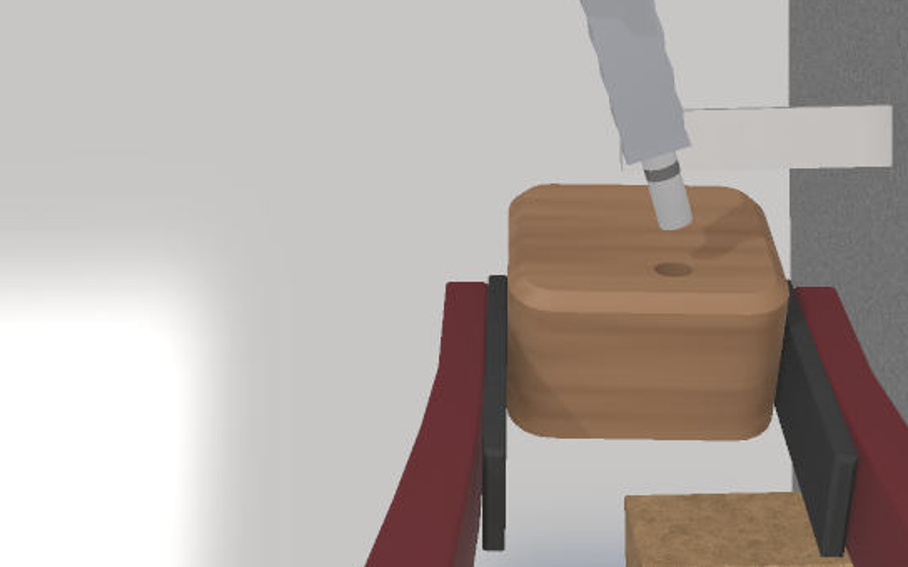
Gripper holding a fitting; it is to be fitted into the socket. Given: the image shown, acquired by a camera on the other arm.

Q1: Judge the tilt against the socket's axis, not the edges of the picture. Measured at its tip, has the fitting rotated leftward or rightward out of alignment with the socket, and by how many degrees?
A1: Rightward, 15.0°
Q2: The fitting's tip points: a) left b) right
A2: b
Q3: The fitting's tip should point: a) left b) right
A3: a
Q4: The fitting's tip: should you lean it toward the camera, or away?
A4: toward
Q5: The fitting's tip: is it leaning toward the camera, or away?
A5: away
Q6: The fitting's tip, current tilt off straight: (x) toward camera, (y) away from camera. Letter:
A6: y
